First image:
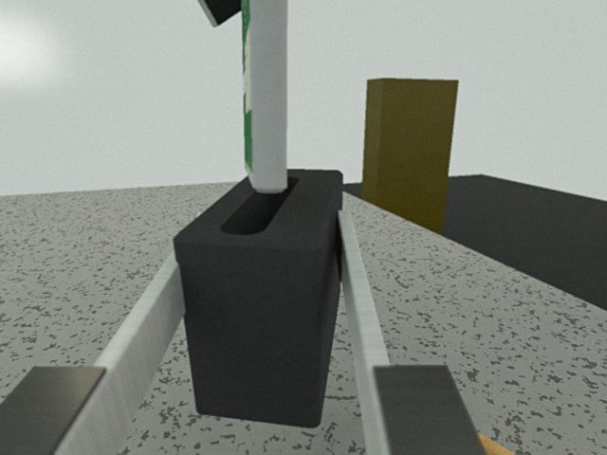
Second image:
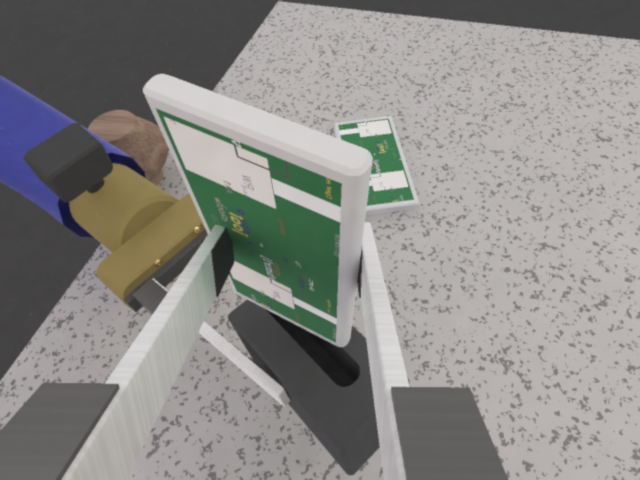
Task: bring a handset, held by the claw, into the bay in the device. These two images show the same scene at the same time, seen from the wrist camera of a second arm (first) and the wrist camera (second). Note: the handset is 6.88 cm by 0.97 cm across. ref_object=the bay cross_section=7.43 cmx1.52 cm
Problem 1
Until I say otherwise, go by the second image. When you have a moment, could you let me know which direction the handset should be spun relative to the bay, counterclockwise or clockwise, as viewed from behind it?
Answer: Clockwise
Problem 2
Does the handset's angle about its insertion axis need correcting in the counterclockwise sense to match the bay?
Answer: No.
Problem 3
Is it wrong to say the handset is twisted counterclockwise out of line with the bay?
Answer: No
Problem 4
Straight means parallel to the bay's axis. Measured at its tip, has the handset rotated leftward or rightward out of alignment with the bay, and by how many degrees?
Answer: Leftward, 3.0°
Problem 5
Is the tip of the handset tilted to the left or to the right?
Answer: The tip is tilted to the left.
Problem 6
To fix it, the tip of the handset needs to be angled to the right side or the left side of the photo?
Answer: It needs to be angled to the right side.
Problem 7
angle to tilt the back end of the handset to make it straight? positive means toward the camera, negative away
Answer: -7.2°
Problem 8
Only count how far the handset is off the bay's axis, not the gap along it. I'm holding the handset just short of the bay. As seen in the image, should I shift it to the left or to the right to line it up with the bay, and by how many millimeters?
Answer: To the right, 4.8 mm
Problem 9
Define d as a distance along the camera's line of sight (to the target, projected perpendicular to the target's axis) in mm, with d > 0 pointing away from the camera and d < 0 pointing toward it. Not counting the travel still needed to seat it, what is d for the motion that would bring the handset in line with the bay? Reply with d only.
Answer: -8.5
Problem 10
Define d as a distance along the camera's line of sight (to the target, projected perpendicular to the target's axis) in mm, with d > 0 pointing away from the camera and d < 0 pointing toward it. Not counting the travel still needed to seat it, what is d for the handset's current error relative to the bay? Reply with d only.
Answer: 8.5
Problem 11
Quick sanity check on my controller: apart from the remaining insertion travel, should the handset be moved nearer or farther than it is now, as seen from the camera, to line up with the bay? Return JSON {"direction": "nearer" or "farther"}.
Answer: {"direction": "nearer"}
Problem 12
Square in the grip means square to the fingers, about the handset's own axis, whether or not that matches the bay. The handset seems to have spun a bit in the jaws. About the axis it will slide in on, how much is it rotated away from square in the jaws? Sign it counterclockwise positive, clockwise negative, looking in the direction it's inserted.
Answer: -27.6°
